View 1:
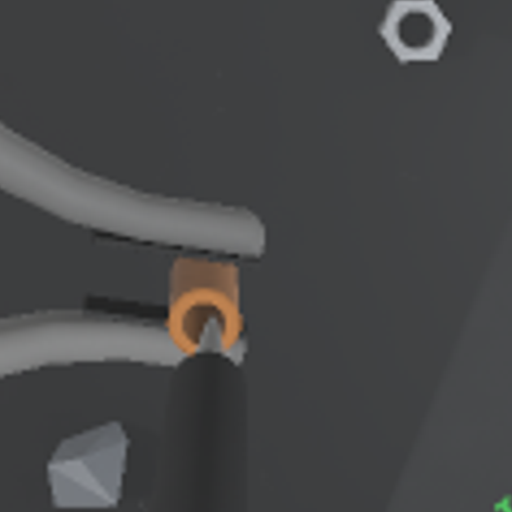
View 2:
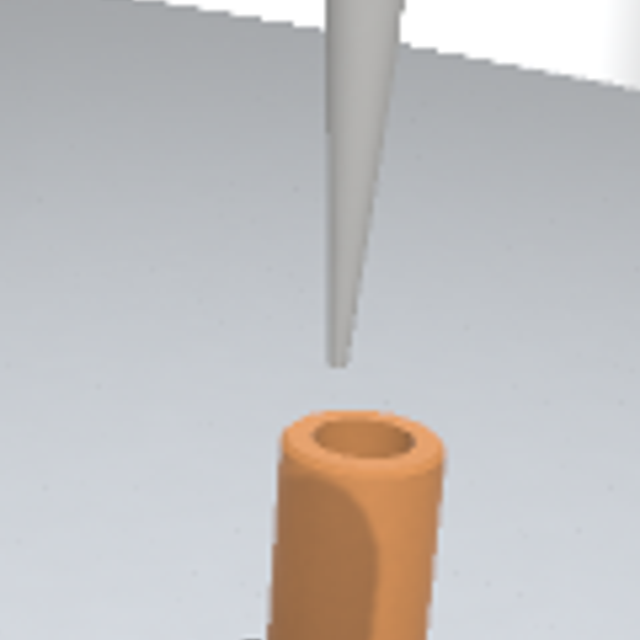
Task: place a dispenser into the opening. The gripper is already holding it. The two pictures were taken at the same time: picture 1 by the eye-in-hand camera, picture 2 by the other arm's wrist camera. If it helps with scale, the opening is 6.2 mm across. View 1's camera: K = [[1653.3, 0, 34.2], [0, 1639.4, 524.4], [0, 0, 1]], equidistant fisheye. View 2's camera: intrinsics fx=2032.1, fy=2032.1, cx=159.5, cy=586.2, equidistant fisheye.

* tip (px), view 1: (212, 320)
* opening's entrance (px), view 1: (204, 324)
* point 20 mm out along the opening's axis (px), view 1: (203, 364)
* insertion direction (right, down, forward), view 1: [0.10, -0.37, 0.92]
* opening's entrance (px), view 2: (363, 438)
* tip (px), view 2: (337, 365)
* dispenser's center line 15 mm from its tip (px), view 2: (356, 121)
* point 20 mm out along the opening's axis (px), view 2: (388, 112)
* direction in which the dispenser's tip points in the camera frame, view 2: [-0.04, 0.88, 0.47]
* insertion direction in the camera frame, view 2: [-0.03, 0.89, 0.45]
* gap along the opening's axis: 4.3 mm
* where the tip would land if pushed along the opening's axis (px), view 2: (332, 431)
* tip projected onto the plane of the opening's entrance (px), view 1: (212, 312)
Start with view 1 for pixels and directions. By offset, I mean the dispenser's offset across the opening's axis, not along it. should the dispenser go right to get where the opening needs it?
no
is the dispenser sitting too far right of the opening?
yes
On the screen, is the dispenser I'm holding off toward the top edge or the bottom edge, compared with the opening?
top
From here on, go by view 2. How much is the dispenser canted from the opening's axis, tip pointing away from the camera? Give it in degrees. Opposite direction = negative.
+1
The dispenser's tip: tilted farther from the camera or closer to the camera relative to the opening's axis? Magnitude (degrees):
farther, 1°
